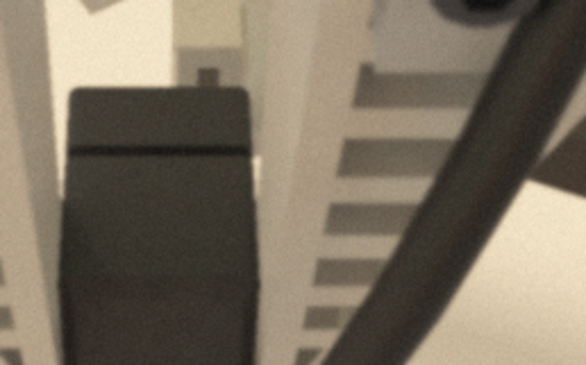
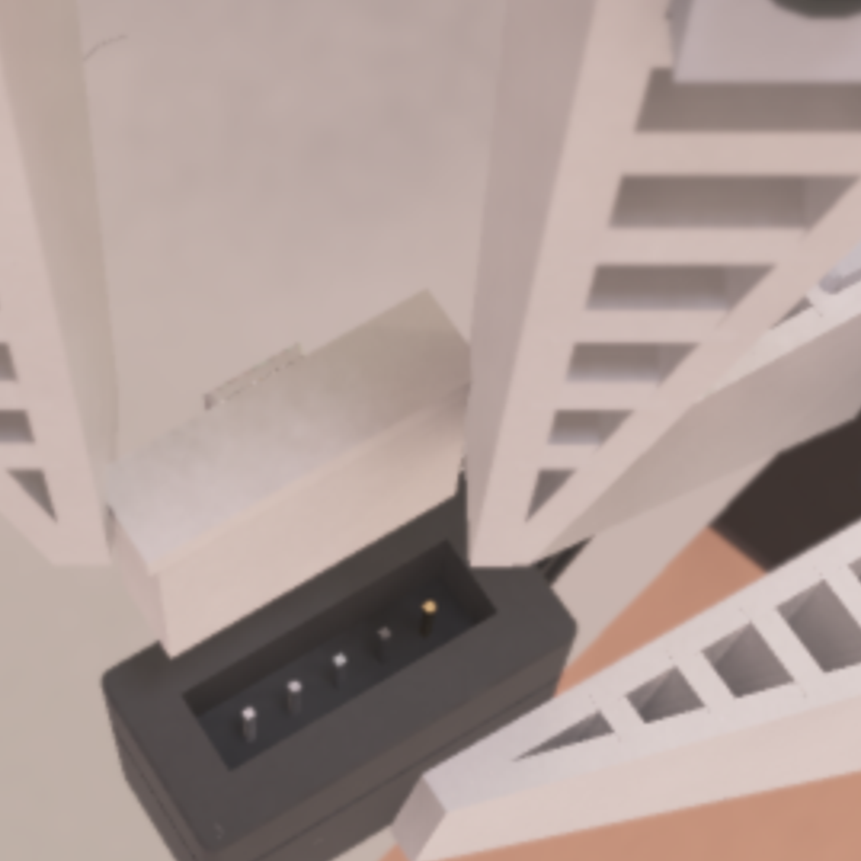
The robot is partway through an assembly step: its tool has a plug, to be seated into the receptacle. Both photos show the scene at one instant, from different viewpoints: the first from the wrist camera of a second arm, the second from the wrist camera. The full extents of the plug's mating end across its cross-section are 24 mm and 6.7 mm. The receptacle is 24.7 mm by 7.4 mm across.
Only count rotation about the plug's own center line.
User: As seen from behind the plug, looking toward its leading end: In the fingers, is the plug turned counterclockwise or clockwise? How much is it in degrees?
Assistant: counterclockwise, 32°

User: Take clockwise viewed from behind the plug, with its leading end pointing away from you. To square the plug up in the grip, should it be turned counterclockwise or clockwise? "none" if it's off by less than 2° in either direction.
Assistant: clockwise

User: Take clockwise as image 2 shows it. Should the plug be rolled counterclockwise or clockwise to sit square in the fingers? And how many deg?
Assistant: clockwise, 32°
